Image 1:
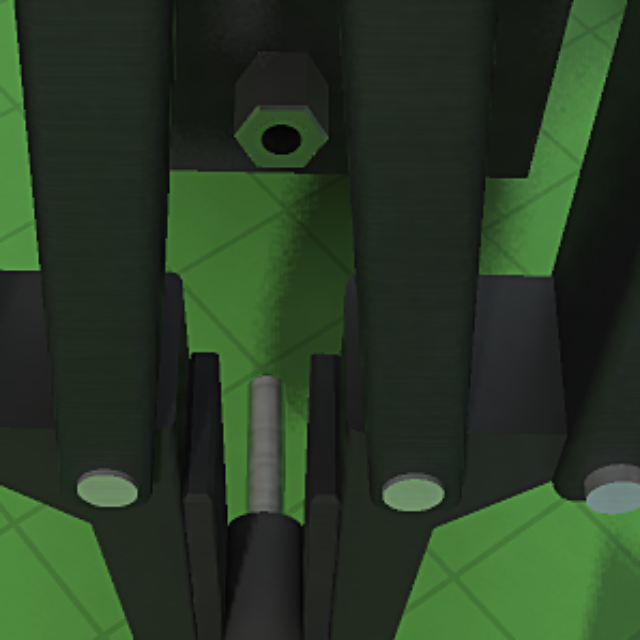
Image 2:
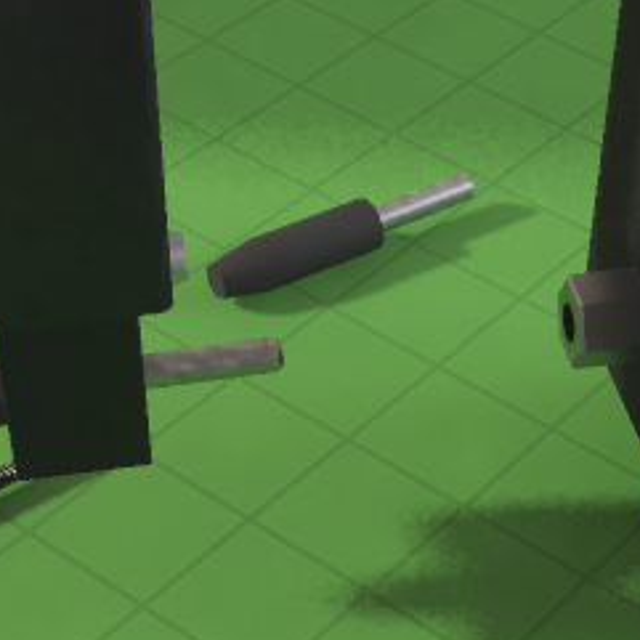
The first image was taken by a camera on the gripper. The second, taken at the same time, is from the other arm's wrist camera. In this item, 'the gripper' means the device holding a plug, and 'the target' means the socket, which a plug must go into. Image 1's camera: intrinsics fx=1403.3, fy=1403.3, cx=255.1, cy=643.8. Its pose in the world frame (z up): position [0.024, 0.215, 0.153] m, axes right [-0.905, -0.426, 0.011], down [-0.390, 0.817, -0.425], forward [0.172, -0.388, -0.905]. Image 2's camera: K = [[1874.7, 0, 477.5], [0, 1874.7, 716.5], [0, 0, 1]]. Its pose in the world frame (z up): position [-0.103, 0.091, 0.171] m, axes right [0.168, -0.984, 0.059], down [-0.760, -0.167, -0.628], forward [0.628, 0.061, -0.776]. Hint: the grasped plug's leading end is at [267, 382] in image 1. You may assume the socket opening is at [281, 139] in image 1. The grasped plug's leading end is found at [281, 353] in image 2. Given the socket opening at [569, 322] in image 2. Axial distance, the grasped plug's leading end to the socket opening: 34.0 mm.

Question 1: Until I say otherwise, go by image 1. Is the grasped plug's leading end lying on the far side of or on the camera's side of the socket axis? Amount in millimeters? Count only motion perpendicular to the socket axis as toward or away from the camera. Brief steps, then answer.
Image 1: tip at [267, 382], socket at [281, 139]
Image 2: tip at [281, 353], socket at [569, 322]
Let g be the gap along the axis, d the offset away from image 1's camera, and s the offset to the right in image 1
s ≈ -1.1 mm
In image 1 it looks 24.3 mm out along the axis: 0.71 g + 0.71 d = 24.3
In image 2 it looks 33.0 mm out along the axis: 0.96 g + 0.18 d - 0.21 s = 33.0
Solving: g = 34.1 mm, d = 0.1 mm
=> Far side, 0.1 mm
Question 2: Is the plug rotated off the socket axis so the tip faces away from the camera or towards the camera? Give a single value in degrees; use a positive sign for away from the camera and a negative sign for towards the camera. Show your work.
If it were straight, the plug would be seen about 54° from end-on
It's seen about 55° from end-on
Its rear end leans 55 - 54 = 1° away from the camera, so its tip points towards the camera
=> -1
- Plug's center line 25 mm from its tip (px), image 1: [264, 592]
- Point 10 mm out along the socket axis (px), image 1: [280, 205]
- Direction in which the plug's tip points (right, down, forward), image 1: [0.01, -0.91, 0.41]
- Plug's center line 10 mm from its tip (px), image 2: [194, 365]
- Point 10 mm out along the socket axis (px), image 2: [486, 332]
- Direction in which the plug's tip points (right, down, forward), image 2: [0.97, -0.17, 0.19]
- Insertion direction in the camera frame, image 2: [0.97, -0.16, 0.20]
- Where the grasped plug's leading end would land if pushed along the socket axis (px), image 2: [566, 319]
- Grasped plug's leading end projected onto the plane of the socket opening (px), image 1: [271, 141]
